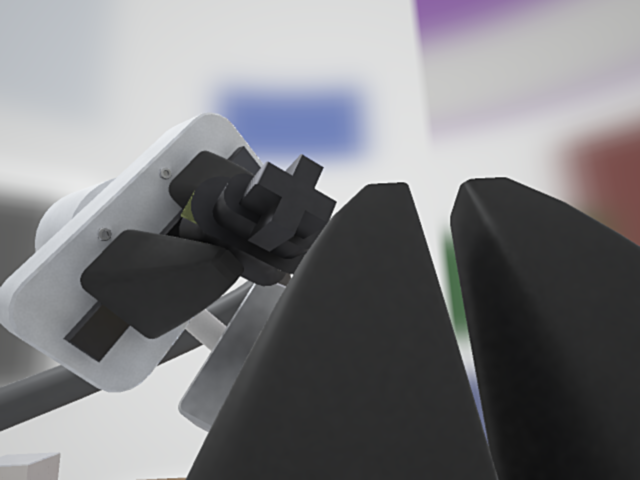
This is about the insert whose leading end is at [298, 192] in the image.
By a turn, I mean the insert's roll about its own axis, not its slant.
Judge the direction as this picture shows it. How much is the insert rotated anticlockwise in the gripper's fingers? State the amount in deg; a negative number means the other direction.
11
